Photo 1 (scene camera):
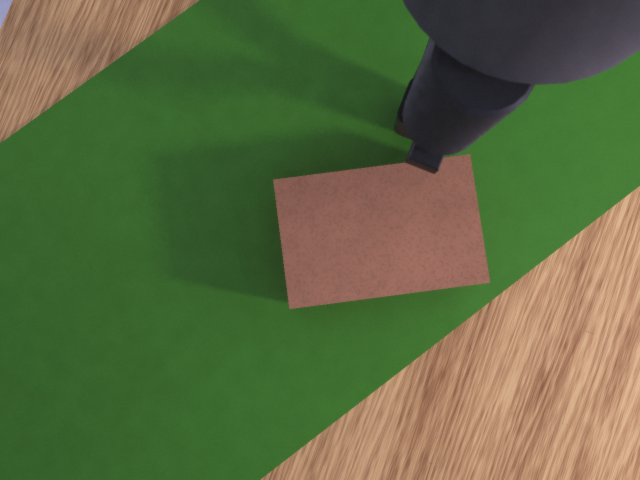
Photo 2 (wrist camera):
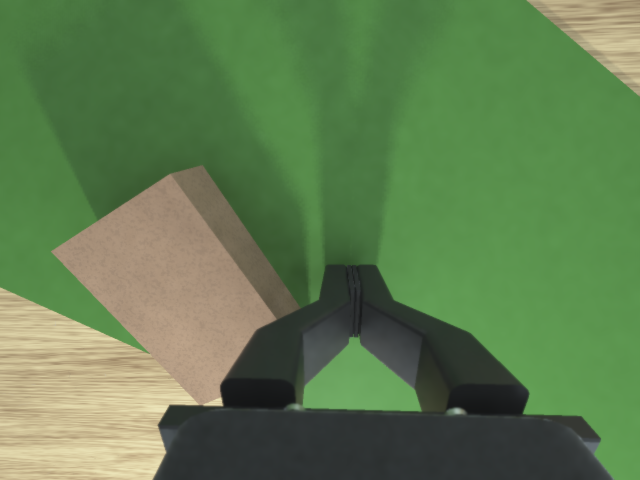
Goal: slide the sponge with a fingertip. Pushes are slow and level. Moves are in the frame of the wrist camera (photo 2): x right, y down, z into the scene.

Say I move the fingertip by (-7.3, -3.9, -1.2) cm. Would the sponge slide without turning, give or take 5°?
No
